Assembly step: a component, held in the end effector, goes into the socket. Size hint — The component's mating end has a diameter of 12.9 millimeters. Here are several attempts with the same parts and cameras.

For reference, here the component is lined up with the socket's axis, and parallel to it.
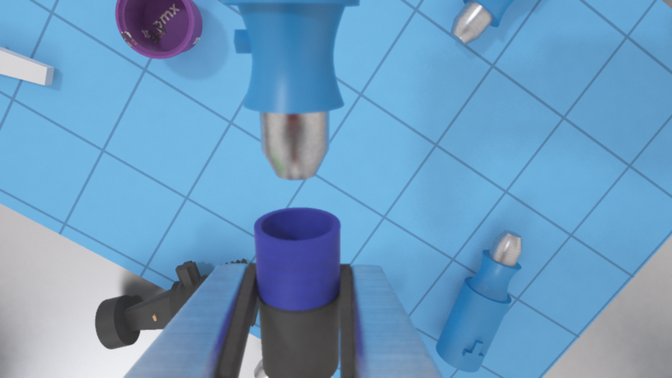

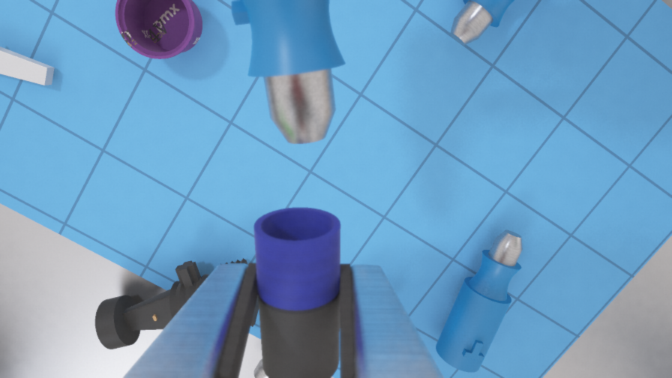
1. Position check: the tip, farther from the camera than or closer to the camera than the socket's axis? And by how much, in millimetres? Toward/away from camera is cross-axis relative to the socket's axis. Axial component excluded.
4.2 mm farther
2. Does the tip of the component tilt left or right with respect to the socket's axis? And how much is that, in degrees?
7 degrees right

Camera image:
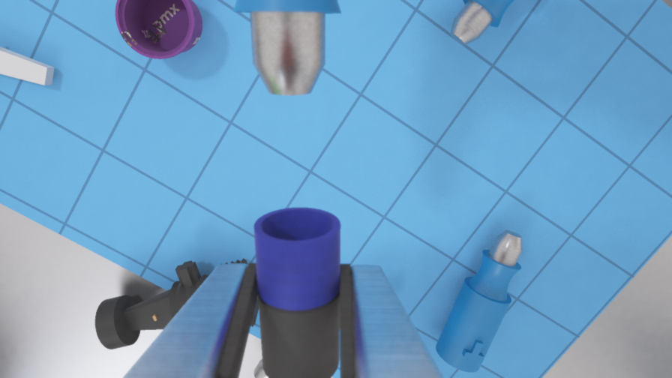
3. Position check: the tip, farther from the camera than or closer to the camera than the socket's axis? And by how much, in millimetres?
0.2 mm farther
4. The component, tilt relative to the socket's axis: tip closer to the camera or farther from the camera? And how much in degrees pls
0 degrees
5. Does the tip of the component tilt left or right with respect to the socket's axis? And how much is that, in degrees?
0 degrees

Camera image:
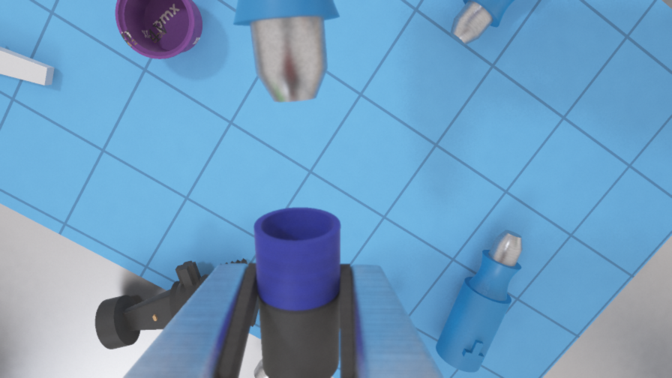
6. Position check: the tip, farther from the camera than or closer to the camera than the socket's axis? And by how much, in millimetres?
0.2 mm closer
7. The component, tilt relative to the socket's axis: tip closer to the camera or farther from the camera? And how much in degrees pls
4 degrees closer
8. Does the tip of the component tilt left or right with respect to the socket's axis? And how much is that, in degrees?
4 degrees right
